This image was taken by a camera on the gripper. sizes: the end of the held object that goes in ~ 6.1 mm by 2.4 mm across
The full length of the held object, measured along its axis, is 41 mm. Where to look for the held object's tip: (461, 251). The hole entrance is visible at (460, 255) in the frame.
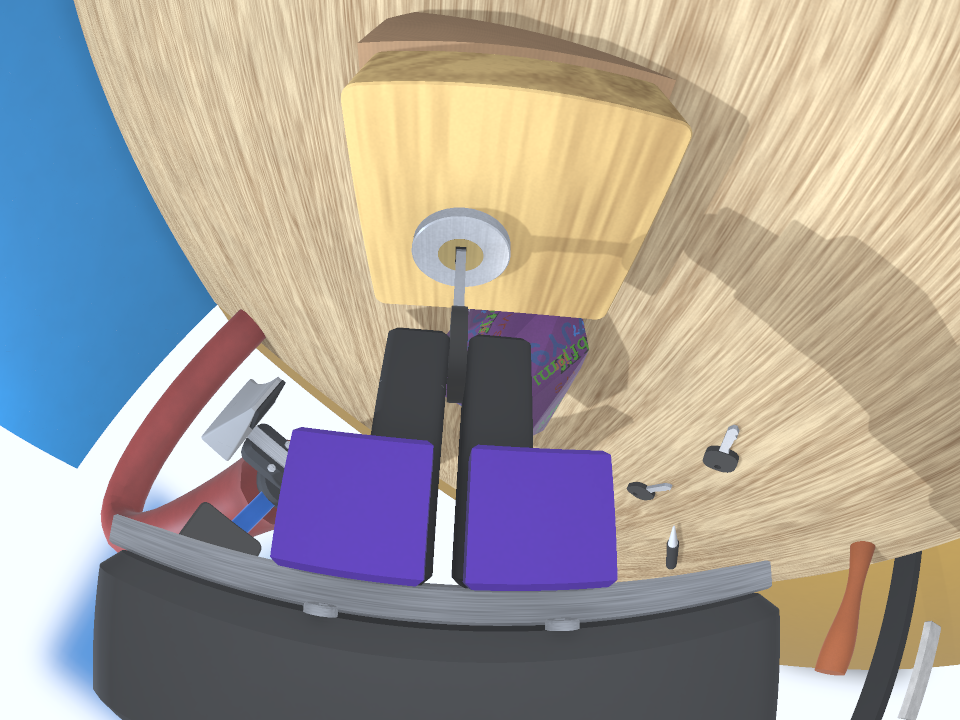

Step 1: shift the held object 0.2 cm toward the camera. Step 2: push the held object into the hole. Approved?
No. That move goes the wrong way. Tilt the held object's rear end 2.1° left, pivoting on its tip. Shift the held object 0.2 cm away from the camera. Then push it straight in.
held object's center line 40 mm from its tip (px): (455, 390)
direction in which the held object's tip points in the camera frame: [0.00, -0.86, 0.51]
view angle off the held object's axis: 43.9°
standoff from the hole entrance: 0.0 cm
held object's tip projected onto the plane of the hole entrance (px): (461, 251)
